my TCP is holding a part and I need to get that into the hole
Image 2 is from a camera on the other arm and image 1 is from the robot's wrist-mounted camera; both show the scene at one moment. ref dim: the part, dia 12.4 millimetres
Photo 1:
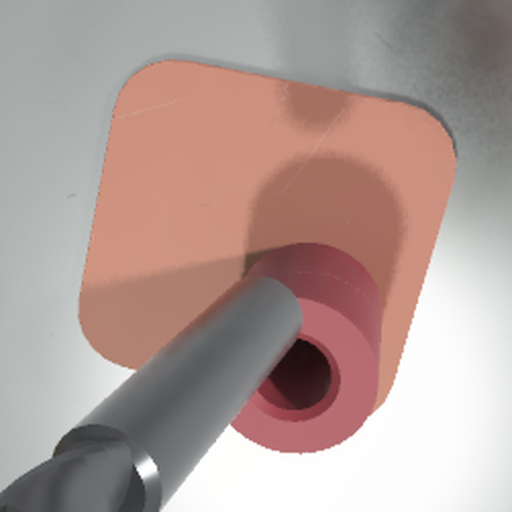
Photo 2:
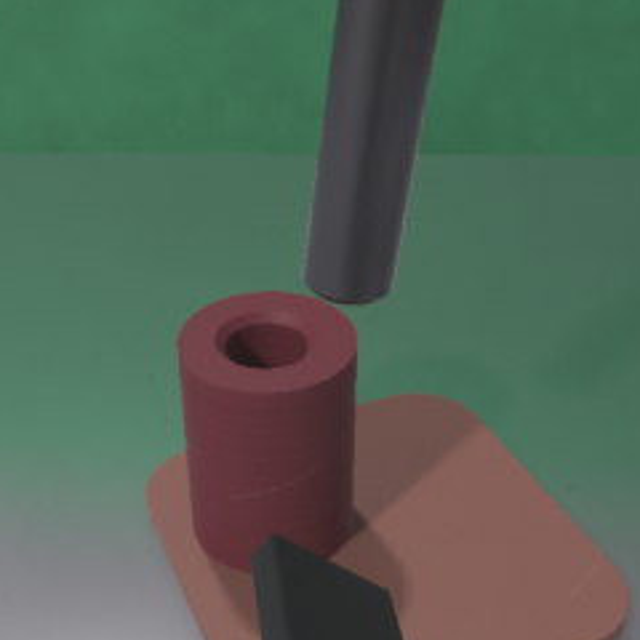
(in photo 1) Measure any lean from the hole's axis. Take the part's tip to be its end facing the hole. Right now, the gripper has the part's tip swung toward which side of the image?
Right
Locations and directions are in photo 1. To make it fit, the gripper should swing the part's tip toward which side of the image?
Left
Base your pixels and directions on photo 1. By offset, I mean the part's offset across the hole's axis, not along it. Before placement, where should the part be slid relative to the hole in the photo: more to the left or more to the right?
It should be slid more to the right.
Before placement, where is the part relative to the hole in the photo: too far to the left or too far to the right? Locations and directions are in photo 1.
It's too far to the left.
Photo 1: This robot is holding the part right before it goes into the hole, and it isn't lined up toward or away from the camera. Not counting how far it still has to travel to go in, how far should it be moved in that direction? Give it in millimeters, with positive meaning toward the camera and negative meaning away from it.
-15 mm
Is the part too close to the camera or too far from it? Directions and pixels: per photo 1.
Too close
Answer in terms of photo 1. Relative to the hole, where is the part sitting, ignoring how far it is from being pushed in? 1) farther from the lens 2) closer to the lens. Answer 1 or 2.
2
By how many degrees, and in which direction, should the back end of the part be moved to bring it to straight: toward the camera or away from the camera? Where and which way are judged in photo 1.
2.5°, toward the camera
